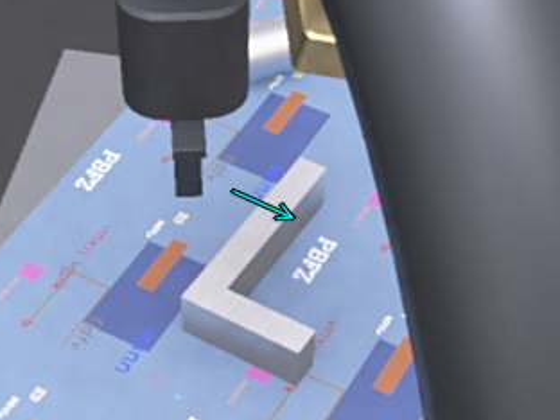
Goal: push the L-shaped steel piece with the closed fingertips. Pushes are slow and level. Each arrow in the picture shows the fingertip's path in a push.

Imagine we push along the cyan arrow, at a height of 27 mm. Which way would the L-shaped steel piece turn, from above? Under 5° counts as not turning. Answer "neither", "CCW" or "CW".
CW
